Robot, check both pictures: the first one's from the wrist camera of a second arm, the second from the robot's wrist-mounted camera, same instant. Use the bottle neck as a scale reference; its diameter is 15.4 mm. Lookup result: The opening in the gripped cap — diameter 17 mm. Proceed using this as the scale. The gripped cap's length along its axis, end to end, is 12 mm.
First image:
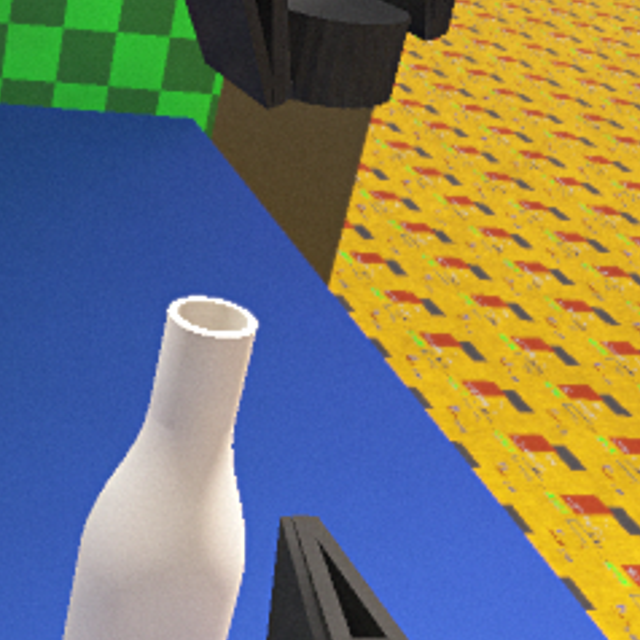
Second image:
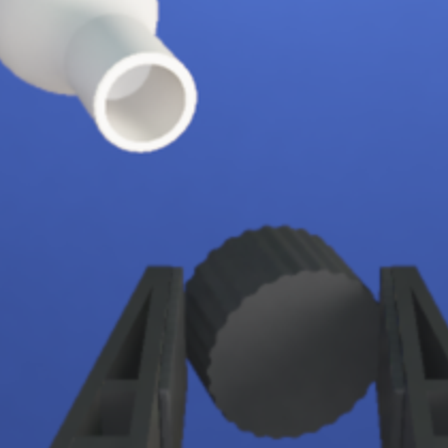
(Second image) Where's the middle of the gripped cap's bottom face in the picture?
(263,307)
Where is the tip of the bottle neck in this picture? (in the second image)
(145,103)
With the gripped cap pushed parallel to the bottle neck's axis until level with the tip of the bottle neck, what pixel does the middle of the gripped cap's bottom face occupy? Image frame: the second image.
(161,168)
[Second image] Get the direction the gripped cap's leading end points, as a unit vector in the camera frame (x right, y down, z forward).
[-0.35, -0.39, 0.85]
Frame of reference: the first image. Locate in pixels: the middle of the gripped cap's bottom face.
(316,85)
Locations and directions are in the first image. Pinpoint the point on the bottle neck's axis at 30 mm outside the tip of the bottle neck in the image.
(248,149)
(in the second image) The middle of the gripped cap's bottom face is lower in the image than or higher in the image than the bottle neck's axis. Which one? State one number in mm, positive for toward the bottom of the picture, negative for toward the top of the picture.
10.8
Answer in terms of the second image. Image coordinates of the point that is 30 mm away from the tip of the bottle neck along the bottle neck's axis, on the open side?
(210,185)
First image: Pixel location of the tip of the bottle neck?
(213,315)
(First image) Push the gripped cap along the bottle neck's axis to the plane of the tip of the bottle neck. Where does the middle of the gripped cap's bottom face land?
(256,343)
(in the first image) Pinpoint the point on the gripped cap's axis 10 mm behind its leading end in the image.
(330,19)
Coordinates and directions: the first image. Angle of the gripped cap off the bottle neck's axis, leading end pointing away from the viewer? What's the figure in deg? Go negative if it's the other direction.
0
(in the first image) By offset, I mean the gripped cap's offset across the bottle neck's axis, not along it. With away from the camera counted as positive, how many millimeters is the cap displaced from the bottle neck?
-7.4 mm
